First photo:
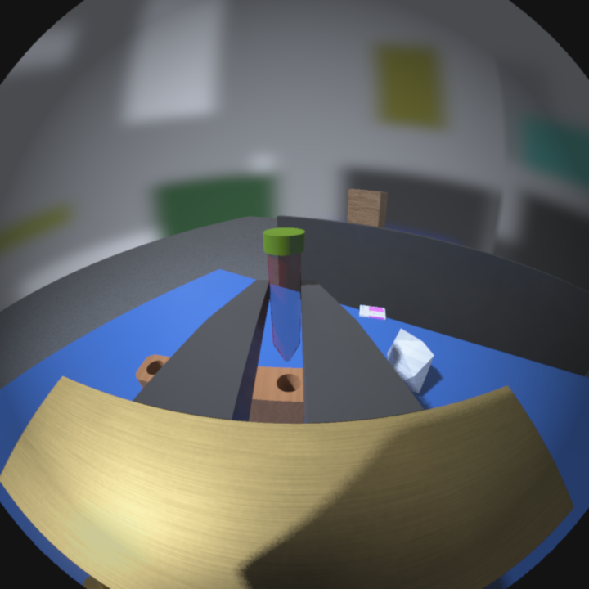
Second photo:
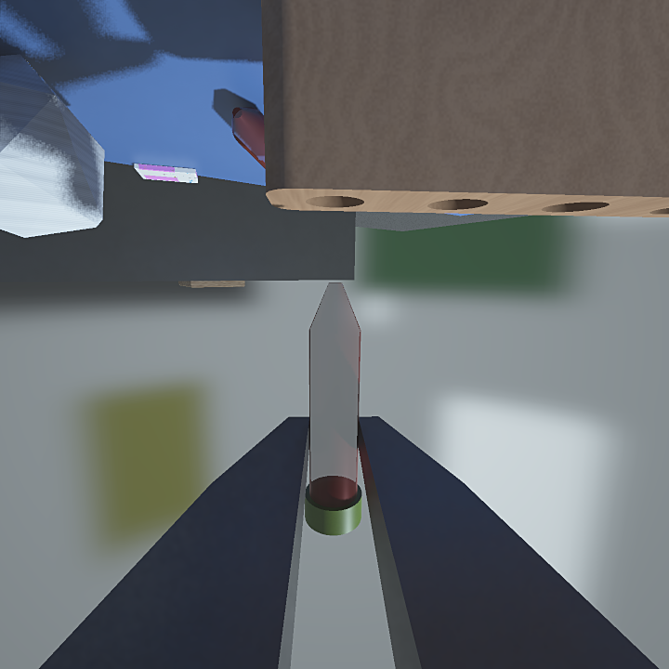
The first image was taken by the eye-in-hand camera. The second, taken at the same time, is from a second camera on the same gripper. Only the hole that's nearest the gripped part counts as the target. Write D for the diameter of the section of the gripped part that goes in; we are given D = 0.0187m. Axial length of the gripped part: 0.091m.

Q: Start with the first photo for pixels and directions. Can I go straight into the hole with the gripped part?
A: Yes. It's lined up and straight, so push it straight in.
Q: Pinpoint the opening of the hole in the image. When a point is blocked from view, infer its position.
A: (288, 382)
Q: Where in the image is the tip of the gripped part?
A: (287, 359)
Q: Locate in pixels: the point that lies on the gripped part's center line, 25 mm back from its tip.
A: (286, 332)
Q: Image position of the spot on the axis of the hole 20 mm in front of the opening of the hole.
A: (288, 365)
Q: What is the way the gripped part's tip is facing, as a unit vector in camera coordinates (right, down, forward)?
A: [0.00, 0.89, 0.46]
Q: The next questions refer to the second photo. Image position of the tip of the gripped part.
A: (335, 282)
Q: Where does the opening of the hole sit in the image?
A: (334, 202)
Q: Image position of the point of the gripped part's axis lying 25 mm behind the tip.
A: (334, 352)
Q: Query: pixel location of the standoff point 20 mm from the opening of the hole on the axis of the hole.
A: (334, 262)
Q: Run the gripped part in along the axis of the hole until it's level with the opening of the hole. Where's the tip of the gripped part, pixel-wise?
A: (336, 202)
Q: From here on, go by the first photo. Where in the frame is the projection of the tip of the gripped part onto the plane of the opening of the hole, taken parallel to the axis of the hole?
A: (288, 382)
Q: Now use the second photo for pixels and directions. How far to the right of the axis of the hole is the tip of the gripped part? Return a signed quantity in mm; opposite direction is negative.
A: 0.5
